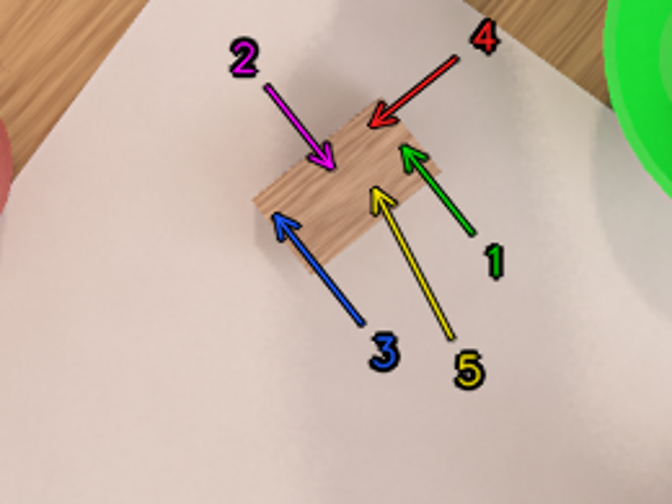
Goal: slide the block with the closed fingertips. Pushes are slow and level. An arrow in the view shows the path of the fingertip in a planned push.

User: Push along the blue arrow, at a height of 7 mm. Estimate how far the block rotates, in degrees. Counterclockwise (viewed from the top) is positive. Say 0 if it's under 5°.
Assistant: -44
